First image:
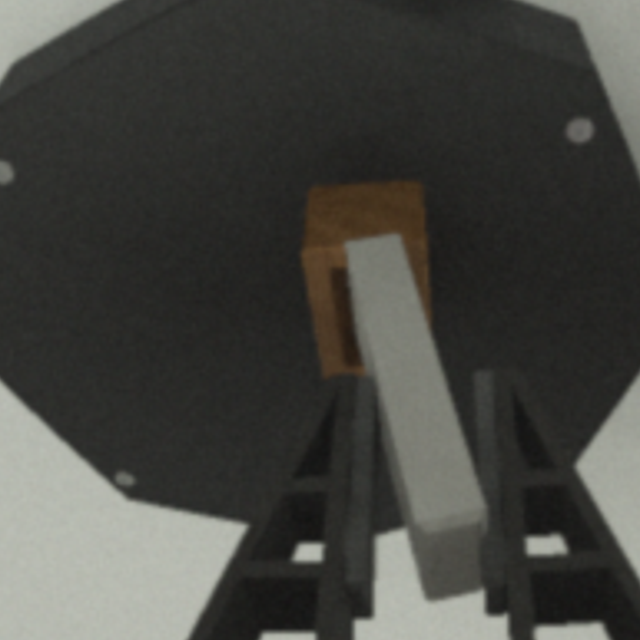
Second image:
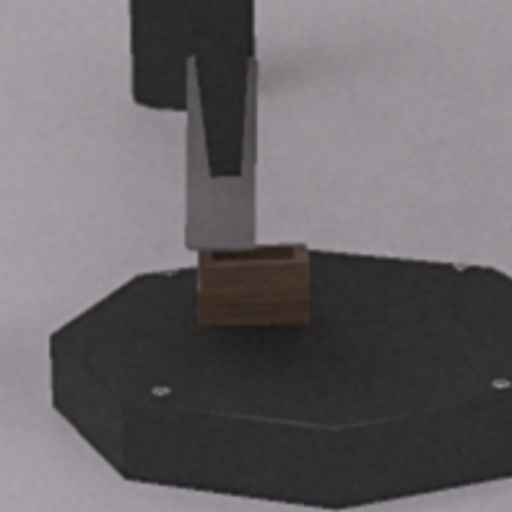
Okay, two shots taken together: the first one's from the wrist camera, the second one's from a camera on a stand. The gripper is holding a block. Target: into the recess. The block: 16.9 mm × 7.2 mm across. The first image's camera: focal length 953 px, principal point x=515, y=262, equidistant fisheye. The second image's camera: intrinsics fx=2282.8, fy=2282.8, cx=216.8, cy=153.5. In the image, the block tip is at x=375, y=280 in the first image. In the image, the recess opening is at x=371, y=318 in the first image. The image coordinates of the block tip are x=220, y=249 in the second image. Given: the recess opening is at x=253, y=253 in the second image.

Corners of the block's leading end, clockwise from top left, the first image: x=351, y=242, x=391, y=235, x=398, y=315, x=361, y=321
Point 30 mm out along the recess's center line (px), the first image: x=372, y=483
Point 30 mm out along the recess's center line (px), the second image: x=250, y=132
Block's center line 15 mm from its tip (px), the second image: x=221, y=187
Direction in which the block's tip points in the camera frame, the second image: [-0.01, 1.00, 0.08]
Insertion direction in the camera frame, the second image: [0.02, 0.97, 0.25]
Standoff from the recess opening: 0.9 mm
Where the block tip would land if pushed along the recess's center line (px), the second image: x=220, y=252
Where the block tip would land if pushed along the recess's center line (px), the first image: x=375, y=276

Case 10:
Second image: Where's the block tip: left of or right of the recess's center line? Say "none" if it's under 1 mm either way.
Left

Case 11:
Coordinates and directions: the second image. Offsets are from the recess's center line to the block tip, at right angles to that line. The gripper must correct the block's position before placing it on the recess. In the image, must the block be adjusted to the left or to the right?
To the right

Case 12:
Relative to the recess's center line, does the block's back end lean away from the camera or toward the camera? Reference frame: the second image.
Away

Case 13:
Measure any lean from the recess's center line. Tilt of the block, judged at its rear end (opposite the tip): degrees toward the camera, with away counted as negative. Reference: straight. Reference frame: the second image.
-10°
